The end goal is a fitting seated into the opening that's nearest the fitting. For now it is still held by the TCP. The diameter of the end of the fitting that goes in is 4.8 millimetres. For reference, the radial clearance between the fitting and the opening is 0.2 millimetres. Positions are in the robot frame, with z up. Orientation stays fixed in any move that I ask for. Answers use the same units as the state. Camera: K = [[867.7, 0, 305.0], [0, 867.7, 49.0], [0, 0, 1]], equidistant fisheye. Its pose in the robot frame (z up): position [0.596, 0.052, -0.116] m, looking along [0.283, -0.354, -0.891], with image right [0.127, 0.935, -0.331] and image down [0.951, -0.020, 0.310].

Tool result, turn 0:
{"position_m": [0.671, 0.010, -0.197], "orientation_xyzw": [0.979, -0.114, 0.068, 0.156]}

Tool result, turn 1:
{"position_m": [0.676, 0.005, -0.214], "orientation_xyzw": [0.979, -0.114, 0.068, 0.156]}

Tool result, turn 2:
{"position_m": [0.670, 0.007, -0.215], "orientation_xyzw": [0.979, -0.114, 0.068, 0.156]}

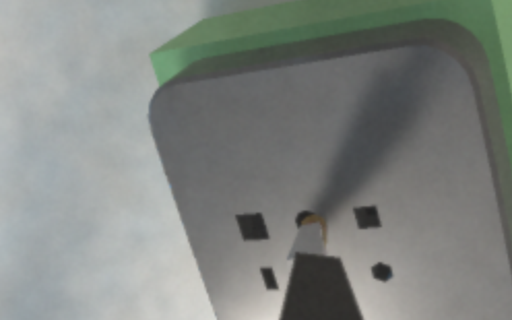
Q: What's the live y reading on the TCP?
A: 0.007 m
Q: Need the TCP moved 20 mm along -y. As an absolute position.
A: [0.670, -0.013, -0.215]
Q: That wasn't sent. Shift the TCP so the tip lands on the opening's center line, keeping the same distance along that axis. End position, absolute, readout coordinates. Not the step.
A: [0.670, 0.006, -0.215]
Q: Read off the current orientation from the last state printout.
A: [0.979, -0.114, 0.068, 0.156]
